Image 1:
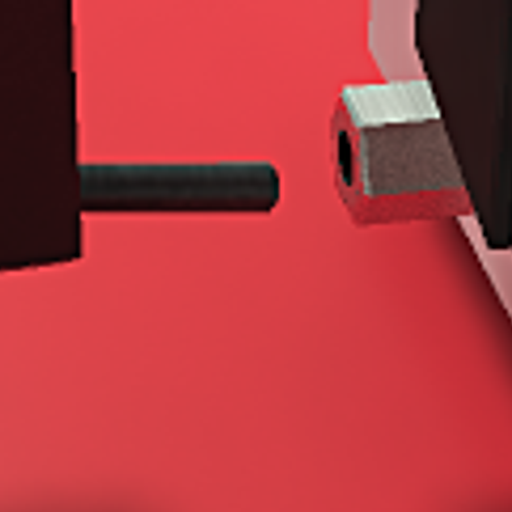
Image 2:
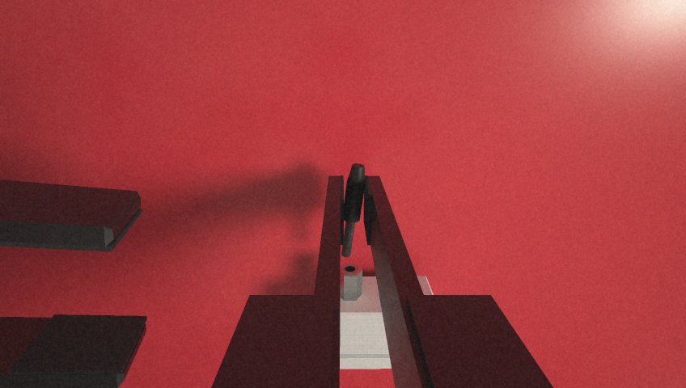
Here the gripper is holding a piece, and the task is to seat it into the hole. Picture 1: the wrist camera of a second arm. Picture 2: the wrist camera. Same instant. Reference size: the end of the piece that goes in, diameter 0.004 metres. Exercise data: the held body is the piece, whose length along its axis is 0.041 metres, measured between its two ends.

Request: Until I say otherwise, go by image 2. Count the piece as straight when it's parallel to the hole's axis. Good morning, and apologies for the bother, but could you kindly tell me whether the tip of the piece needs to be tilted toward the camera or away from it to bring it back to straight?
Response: Toward

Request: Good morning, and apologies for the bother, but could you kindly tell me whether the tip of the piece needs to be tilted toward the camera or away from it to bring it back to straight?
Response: Toward

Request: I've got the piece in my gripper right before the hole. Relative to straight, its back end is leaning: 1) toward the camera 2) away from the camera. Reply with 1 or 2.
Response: 1

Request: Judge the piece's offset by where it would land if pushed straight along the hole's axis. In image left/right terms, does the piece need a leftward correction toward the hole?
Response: No

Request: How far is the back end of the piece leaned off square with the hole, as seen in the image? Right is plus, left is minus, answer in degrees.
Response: 7°

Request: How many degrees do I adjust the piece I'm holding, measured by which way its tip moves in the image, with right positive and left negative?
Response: 7°

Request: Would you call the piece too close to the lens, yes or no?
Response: No

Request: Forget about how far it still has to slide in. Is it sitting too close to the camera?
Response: No
